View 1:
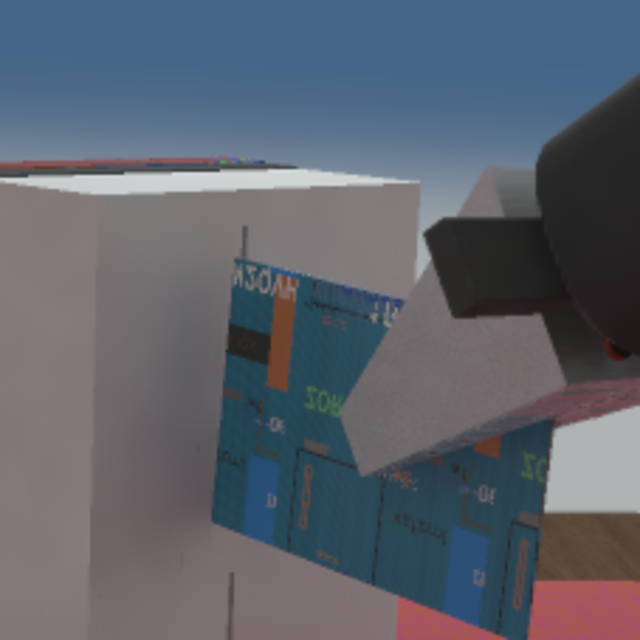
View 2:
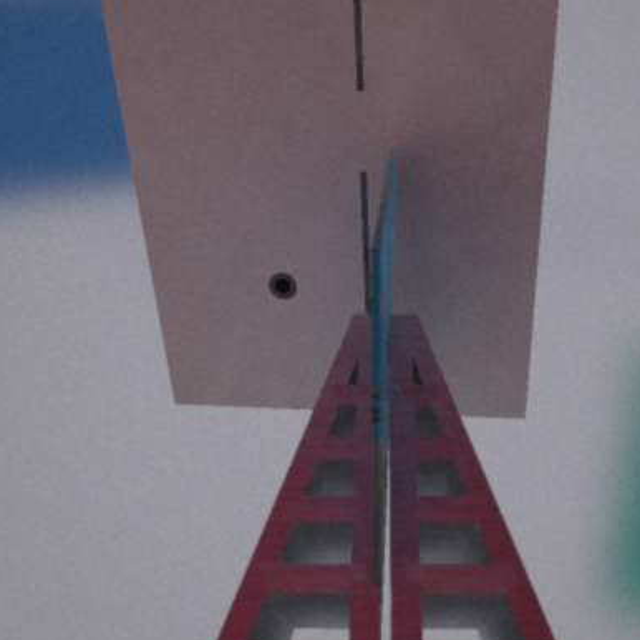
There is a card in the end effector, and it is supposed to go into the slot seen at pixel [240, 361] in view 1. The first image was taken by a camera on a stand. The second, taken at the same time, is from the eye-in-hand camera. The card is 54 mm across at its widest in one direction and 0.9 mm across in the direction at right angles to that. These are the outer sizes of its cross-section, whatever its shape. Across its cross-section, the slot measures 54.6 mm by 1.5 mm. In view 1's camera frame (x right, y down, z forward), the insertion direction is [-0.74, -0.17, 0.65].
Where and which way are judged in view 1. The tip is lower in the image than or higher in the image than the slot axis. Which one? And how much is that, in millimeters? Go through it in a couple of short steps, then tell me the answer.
Tip at (223, 391), slot at (240, 361)
Gap along the axis ≈ 1.6 mm
Pushed straight in, it lands at (217, 390)
Its miss has a component of 32.5 px toward the bottom of the picture
Scale that way ≈ 4.99 px/mm
Offset = 32.5 / 4.99 = 6.5 mm
Answer: Lower, 6.5 mm
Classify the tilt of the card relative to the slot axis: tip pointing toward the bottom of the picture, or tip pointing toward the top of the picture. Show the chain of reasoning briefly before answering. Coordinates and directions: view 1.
Tip at (223, 391)
50 mm back along its center line: (398, 447)
If it were straight, that would be at (415, 431)
The difference has a component of 18.9 px toward the bottom of the picture
At about 5.45 px/mm, that's 18.9 / 5.45 = 3.5 mm
Its back end leans asin(3.5 / 50) = 4° that way, so its tip points toward the top of the picture
Answer: Up
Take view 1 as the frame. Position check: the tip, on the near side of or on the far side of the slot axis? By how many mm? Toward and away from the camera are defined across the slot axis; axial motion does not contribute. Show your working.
View 1: tip at (223, 391), slot at (240, 361)
View 2: tip at (391, 269), slot at (367, 287)
Let g be the gap along the axis, d the offset away from view 1's camera, and s the offset downward in view 1
s ≈ 6.5 mm
In view 1 it looks -2.1 mm out along the axis: 0.72 g + 0.69 d - 0.01 s = -2.1
In view 2 it looks 3.6 mm across the axis (right is positive): -0.99 d - 0.14 s = 3.6
Solving: g = 1.5 mm, d = -4.6 mm
Answer: Near side, 4.6 mm
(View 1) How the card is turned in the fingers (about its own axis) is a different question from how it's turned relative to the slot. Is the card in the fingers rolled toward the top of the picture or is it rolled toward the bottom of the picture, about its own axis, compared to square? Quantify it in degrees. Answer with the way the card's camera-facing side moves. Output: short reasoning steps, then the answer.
Across its tip, its midline runs from (212, 515) to (235, 264)
Square in the fingers, that would run from (213, 515) to (234, 264)
So it's rolled about 0°
Answer: 0°
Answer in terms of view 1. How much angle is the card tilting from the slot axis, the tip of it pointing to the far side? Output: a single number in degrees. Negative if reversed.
+4
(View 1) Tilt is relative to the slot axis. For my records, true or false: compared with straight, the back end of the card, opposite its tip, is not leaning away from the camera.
True
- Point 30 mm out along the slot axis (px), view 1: (351, 383)
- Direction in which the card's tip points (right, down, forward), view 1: [-0.68, -0.23, 0.70]
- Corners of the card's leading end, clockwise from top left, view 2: (390, 154), (394, 154), (392, 370), (388, 369)
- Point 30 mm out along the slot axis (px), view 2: (346, 342)
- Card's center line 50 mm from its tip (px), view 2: (385, 357)
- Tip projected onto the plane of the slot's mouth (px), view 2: (392, 267)
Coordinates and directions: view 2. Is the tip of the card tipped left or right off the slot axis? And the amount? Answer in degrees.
Left, 4°
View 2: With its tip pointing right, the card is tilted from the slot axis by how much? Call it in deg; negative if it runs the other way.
-4
